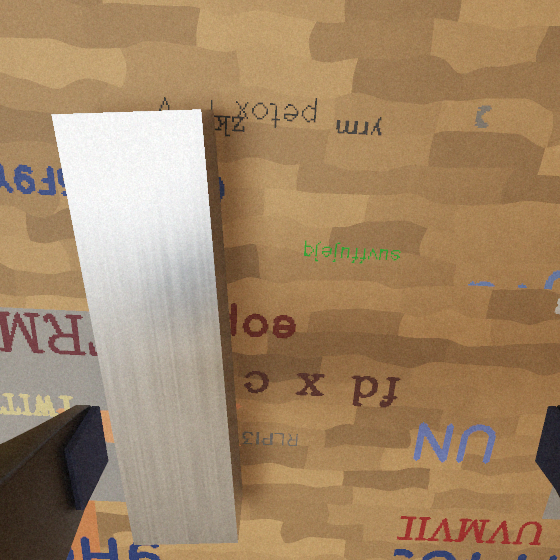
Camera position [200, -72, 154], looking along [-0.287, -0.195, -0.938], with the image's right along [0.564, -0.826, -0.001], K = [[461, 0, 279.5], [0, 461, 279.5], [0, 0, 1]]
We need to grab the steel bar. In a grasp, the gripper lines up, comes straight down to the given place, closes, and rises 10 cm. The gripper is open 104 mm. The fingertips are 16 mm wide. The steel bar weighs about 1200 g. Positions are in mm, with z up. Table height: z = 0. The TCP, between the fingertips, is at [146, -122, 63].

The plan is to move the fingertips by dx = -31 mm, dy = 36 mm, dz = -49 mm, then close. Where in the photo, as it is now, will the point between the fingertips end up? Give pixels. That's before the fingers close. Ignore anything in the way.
[171, 352]

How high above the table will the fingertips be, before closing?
15 mm

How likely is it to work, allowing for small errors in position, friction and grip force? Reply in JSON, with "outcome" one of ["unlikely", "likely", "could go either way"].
{"outcome": "likely"}
